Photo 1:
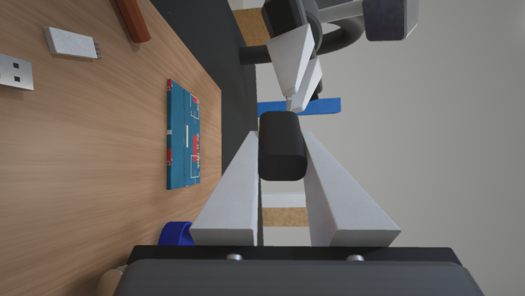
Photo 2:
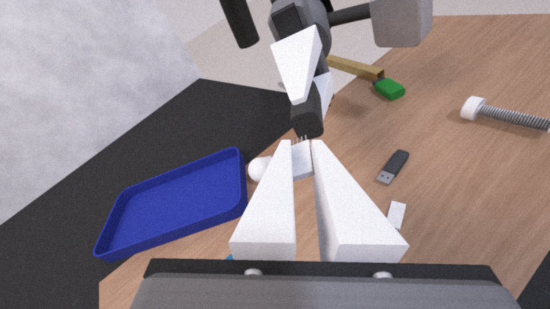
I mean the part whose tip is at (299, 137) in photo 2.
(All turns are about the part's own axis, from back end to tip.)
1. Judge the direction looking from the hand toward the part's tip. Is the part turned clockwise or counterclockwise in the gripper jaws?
counterclockwise
